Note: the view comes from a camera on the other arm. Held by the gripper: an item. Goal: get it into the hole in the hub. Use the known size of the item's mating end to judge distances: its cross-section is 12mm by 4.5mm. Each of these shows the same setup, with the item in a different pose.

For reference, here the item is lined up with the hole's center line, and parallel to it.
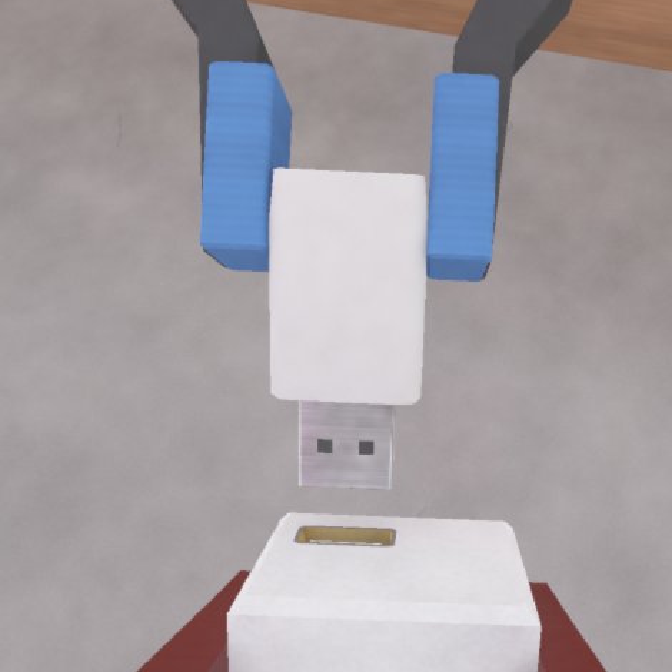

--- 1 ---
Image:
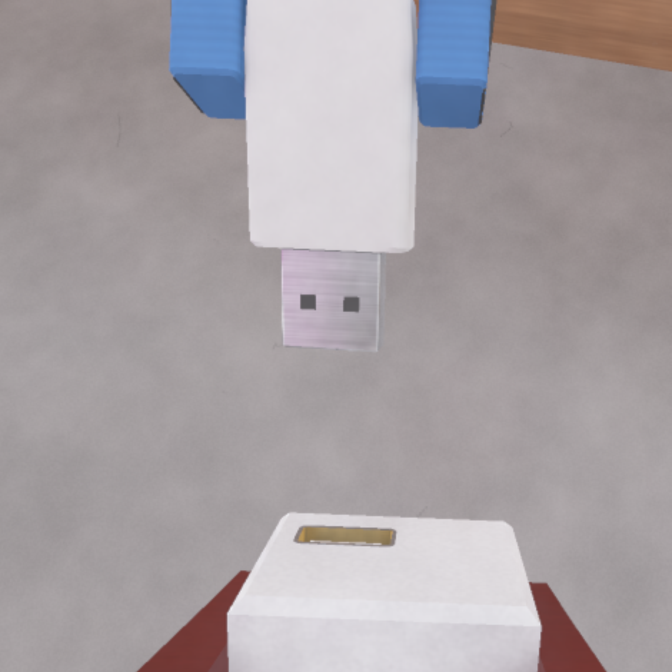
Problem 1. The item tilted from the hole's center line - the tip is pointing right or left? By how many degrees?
Right, 1°
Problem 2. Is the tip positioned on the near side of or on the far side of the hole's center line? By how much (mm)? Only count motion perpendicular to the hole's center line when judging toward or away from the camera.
Near side, 0.6 mm
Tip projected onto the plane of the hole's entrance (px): (332, 537)

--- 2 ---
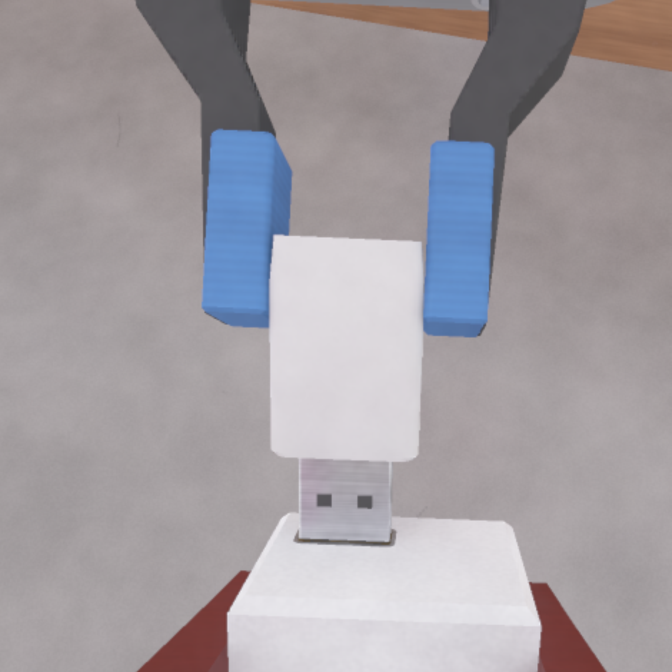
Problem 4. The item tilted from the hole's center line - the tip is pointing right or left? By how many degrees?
0°
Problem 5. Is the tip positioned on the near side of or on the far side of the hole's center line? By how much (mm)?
0.0 mm
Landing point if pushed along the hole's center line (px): (346, 535)

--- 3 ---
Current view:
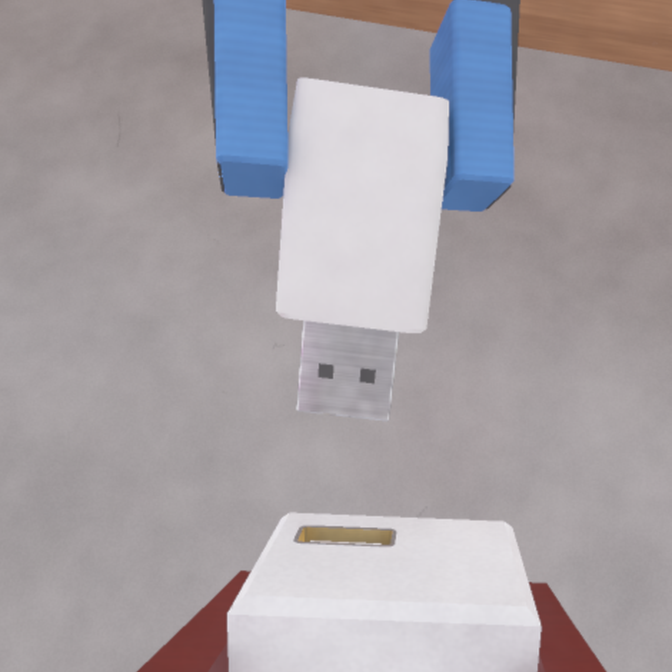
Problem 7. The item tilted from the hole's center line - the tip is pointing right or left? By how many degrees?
Left, 4°
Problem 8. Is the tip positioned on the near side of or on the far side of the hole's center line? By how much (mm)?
Far side, 1.4 mm
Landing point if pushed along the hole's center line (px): (342, 531)

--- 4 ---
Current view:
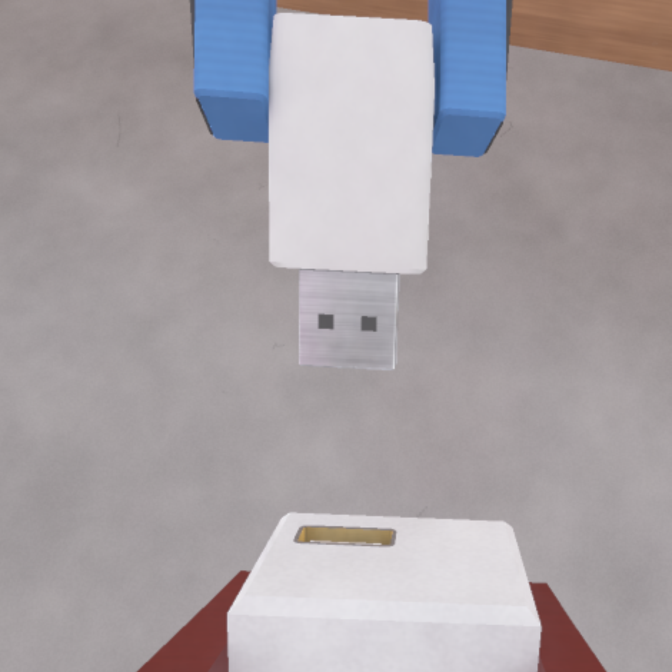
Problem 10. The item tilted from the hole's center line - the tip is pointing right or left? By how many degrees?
0°
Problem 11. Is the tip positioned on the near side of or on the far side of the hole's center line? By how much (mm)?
0.0 mm
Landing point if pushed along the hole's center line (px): (346, 536)

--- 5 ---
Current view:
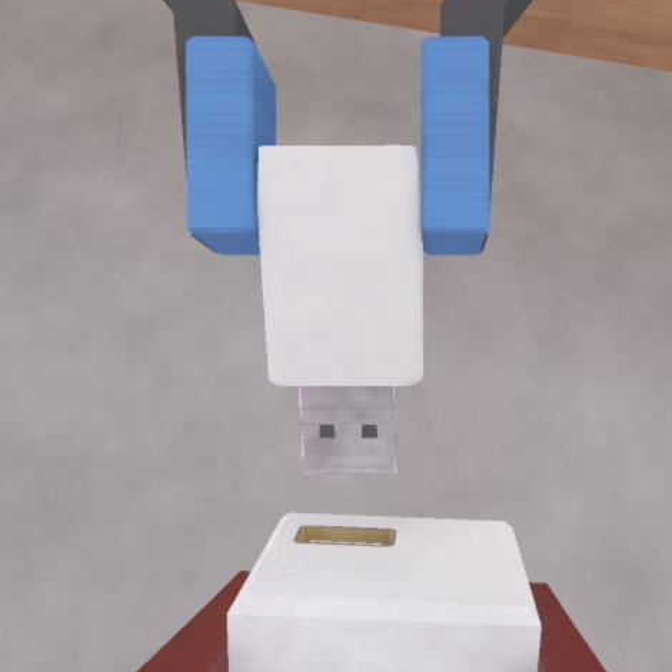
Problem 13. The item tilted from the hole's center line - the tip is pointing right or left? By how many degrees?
Right, 3°
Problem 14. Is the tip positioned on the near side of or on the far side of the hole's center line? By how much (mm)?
Near side, 1.3 mm
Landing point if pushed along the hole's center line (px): (350, 540)
